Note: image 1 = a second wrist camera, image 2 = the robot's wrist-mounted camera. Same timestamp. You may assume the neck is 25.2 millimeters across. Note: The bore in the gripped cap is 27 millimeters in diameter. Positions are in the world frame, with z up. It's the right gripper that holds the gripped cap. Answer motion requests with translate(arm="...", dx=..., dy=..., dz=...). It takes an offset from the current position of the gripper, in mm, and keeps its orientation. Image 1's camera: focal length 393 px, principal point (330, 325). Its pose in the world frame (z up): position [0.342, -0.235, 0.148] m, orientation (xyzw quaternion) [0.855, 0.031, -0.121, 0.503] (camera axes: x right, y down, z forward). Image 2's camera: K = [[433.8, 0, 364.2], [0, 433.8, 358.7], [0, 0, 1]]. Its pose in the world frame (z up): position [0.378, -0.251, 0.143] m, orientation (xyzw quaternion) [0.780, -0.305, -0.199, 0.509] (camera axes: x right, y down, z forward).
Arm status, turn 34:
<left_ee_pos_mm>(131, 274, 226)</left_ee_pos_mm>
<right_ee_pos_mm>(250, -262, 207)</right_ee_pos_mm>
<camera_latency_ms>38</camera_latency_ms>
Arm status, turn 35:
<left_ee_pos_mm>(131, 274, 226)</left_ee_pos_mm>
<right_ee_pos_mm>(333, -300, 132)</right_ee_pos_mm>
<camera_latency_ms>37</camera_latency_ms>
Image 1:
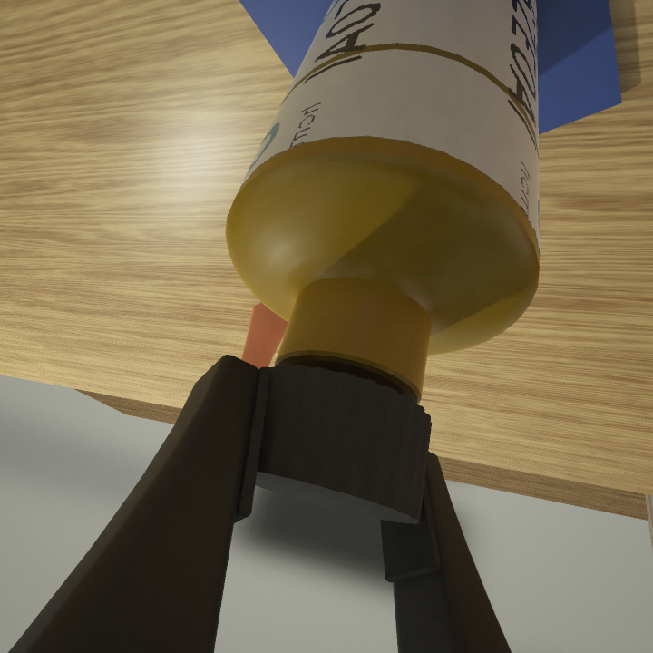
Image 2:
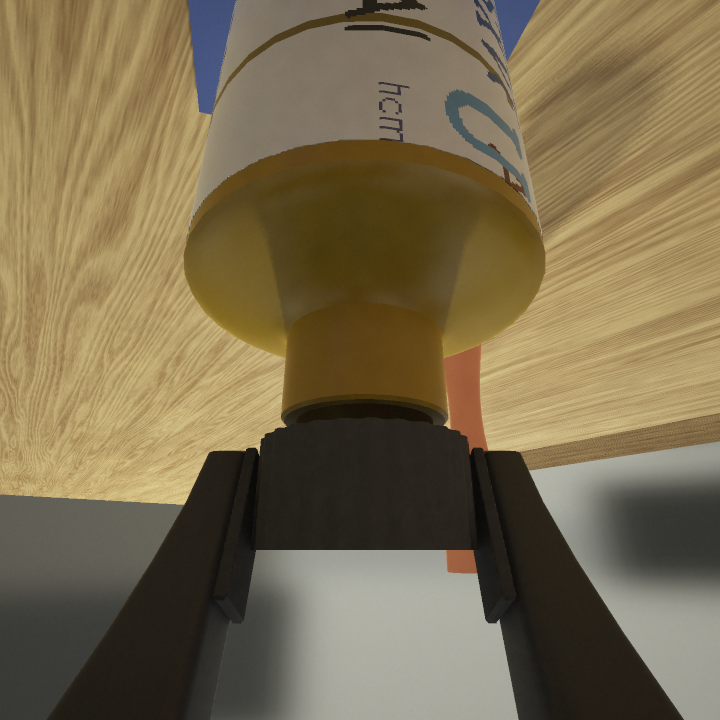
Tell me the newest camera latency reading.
37 ms
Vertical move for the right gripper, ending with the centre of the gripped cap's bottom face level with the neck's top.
translate(arm="right", dx=0, dy=0, dz=-3)
